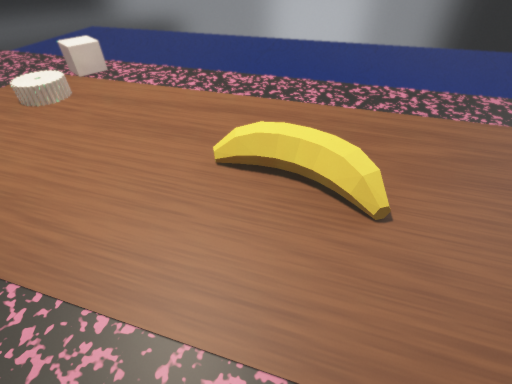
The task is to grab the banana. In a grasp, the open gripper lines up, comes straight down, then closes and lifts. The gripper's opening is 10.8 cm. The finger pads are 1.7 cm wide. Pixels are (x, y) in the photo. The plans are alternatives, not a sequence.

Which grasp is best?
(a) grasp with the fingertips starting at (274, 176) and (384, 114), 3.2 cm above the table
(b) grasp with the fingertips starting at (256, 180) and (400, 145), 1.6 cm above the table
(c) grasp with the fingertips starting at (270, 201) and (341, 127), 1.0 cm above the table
(c)

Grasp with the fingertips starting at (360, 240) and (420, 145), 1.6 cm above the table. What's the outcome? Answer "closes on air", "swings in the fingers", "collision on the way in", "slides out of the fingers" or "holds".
slides out of the fingers

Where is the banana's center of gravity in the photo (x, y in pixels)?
(300, 156)

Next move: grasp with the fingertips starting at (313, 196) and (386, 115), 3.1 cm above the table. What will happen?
The fingers miss it, and close on air.

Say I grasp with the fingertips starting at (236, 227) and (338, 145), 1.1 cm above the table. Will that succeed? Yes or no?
Yes

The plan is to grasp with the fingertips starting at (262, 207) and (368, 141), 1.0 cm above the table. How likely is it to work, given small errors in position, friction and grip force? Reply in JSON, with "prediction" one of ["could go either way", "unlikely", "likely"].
{"prediction": "likely"}

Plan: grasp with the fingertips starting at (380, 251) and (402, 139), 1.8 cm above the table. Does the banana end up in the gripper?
No

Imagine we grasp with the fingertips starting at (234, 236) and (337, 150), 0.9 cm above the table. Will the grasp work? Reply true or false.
true

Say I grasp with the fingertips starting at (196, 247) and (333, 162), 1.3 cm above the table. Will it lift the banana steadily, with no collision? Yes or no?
No
